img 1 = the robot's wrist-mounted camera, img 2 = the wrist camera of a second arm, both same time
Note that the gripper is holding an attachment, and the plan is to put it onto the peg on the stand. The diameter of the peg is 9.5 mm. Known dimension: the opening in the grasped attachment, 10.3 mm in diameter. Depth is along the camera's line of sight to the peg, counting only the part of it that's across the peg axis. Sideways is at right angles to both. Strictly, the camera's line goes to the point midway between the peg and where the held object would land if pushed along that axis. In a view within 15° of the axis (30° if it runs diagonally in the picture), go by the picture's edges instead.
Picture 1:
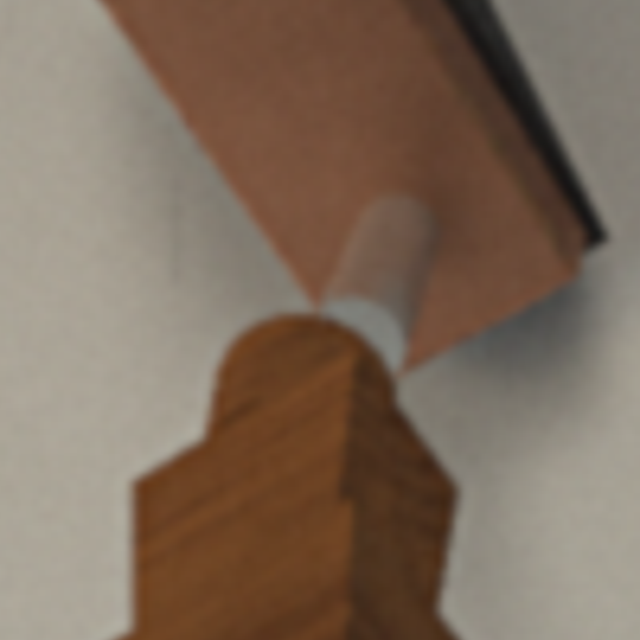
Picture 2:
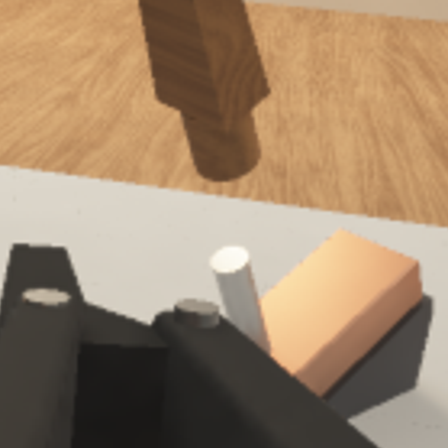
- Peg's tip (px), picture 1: x=357, y=344
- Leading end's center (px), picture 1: x=306, y=398
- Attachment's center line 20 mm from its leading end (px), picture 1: x=297, y=493
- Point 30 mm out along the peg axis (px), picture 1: x=310, y=464
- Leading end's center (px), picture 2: x=227, y=159
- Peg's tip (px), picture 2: x=229, y=259
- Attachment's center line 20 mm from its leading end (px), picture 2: x=211, y=91
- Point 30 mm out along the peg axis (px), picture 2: x=203, y=163
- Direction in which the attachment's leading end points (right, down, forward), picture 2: [0.26, 0.64, 0.72]
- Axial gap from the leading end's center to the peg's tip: 29.0 mm
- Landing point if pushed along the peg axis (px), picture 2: x=251, y=252
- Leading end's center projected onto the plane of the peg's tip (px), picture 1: x=352, y=288
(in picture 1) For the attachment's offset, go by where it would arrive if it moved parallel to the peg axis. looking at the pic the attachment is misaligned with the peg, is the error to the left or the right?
to the left
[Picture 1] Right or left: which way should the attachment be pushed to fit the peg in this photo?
It should be pushed to the right.
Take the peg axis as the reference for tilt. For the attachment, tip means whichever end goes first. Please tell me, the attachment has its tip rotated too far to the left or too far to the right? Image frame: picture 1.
Too far to the left.
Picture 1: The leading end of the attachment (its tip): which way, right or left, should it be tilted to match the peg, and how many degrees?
Right, 6°
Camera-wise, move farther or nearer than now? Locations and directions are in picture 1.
Farther
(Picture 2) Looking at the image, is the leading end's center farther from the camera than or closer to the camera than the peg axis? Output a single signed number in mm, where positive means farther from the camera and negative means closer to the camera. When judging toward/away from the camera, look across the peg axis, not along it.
0.6
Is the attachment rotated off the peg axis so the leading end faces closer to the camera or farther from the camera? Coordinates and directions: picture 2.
Farther
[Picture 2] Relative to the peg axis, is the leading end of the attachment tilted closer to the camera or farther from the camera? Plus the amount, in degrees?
7° farther
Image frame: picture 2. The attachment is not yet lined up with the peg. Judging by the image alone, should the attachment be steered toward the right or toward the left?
Toward the left
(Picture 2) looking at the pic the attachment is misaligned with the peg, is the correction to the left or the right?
to the left
